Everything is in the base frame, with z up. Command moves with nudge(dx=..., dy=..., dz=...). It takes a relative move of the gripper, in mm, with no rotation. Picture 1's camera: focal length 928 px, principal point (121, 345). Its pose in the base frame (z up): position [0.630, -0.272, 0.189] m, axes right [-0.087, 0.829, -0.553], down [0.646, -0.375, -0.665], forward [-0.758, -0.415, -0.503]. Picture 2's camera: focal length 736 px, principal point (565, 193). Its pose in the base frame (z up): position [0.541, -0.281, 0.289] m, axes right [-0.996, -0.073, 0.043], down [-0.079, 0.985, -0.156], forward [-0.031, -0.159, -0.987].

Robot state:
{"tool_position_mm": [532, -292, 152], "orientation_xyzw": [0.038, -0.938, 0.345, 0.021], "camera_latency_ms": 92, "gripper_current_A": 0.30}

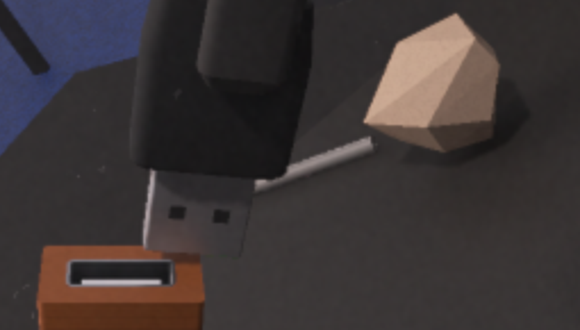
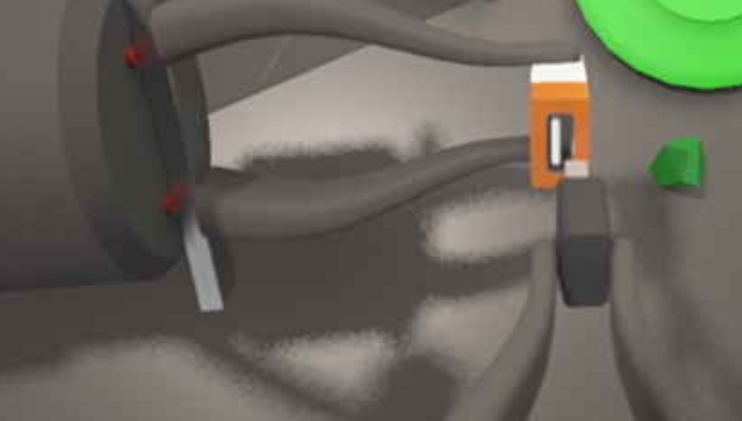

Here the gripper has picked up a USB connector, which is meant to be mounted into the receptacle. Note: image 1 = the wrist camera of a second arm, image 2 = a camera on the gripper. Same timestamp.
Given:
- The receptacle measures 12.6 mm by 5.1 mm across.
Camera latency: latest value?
92 ms
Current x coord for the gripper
532
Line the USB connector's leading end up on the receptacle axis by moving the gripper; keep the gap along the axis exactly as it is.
nudge(dx=4, dy=-7, dz=5)
